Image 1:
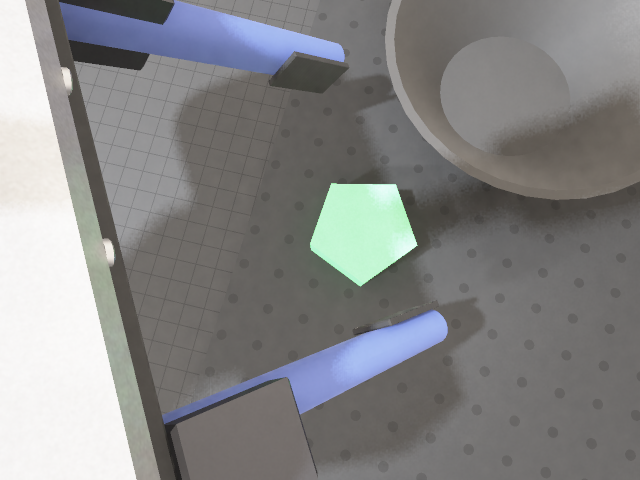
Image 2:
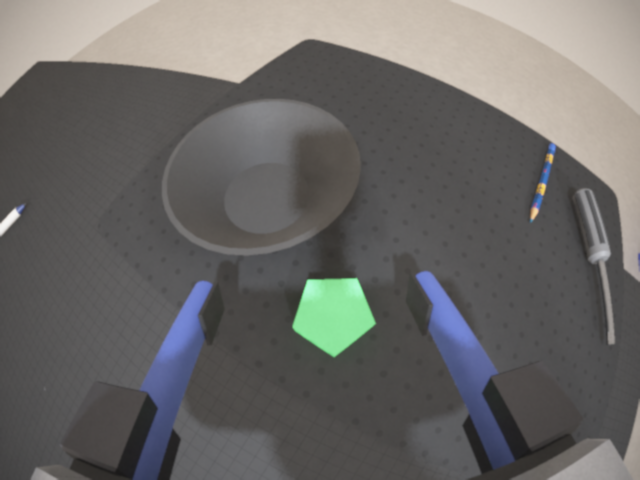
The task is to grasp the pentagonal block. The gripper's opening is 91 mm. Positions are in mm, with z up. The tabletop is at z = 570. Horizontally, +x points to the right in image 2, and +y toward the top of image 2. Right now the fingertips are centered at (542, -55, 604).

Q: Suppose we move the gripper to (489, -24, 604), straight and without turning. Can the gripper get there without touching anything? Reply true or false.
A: false

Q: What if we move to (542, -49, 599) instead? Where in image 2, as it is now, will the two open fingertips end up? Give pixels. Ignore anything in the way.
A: (226, 285) and (403, 277)

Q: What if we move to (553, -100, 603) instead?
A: (238, 389) and (435, 376)

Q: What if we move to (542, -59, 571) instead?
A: (238, 316) and (392, 309)

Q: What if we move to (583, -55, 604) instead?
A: (307, 297) and (479, 283)

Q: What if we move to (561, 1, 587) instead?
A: (272, 214) and (417, 209)

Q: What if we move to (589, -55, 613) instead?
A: (319, 292) and (496, 277)

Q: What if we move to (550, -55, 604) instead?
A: (237, 296) and (423, 286)

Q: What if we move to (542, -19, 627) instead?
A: (217, 206) and (411, 198)
